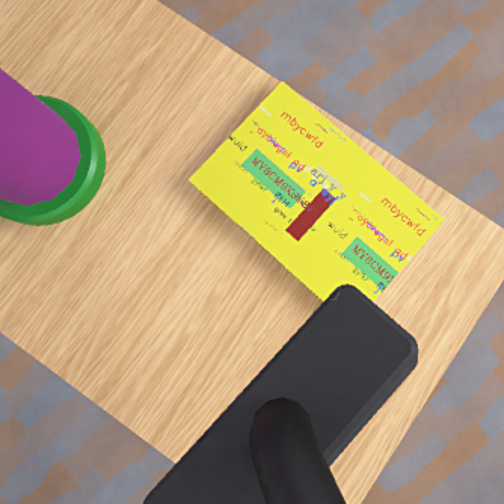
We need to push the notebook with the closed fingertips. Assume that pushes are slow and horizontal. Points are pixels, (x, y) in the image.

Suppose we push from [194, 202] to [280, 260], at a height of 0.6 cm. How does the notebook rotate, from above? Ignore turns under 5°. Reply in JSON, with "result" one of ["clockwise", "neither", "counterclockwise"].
{"result": "neither"}
